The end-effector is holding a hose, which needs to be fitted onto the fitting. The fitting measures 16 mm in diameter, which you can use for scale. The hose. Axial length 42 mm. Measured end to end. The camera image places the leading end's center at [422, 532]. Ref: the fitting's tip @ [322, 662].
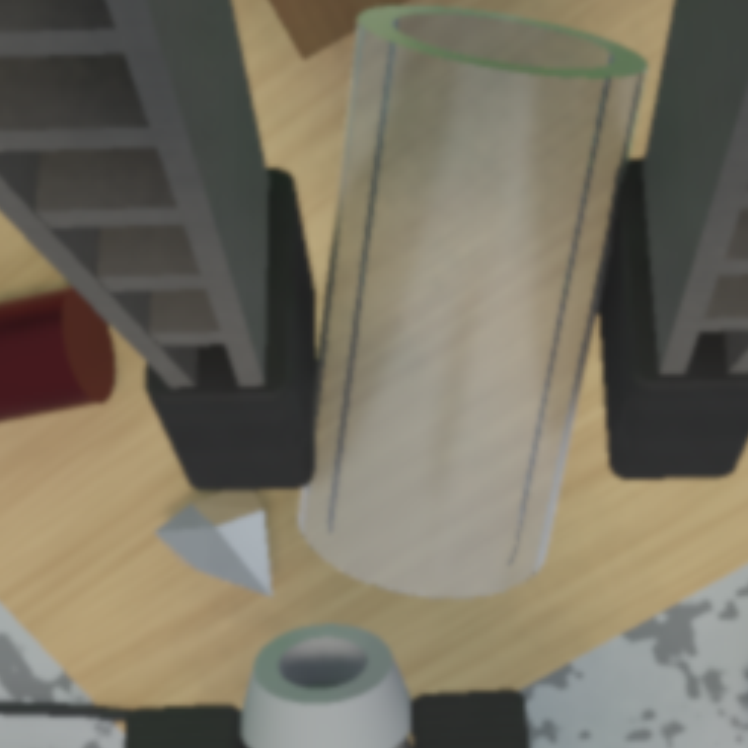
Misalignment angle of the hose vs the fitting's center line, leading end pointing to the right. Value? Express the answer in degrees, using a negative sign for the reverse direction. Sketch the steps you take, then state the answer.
Leading end at [422, 532]
30 mm back along its center line: [478, 193]
If it were straight, that would be at [408, 192]
The difference has a component of 69.7 px to the right
At about 13.06 px/mm, that's 69.7 / 13.06 = 5.3 mm
Its back end leans asin(5.3 / 30) = 10° that way, so its leading end points to the left
Final answer: -10
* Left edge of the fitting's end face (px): [253, 667]
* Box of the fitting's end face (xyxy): [253, 623, 392, 704]
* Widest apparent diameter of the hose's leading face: 249 px
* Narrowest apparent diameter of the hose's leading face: 120 px
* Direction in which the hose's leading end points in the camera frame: [-0.15, 0.87, 0.46]
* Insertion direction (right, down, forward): [0.03, 0.87, 0.48]
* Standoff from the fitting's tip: 12.7 mm
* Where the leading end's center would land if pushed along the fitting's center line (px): [427, 654]
